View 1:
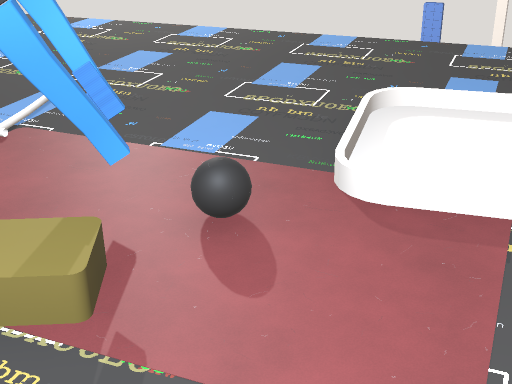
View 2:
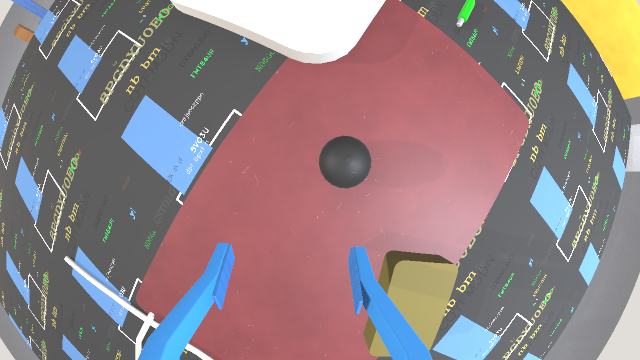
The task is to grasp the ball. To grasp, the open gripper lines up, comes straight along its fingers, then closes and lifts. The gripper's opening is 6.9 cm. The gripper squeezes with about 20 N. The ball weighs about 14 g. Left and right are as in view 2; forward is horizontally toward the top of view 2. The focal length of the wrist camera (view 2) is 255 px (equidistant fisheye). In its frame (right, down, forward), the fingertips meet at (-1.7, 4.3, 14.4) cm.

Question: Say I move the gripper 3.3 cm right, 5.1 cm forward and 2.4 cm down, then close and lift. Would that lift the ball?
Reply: Yes
